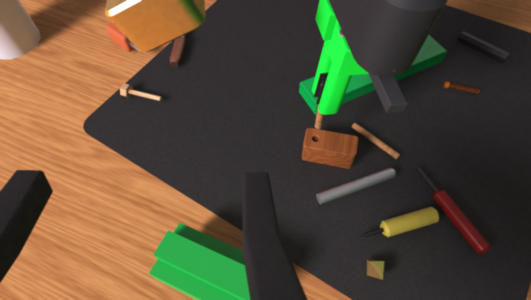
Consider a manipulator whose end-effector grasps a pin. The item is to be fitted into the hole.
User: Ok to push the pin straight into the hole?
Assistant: Yes. It's lined up and straight, so guide it straight in.
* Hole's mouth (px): (315,138)
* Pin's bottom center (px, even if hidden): (318,126)
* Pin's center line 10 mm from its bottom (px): (319,118)
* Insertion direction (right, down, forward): [0.02, 0.53, 0.85]
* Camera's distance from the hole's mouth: 29.4 cm
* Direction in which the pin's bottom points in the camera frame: [0.02, 0.53, 0.85]
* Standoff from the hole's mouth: 16.3 mm
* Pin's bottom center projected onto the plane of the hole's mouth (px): (316,138)
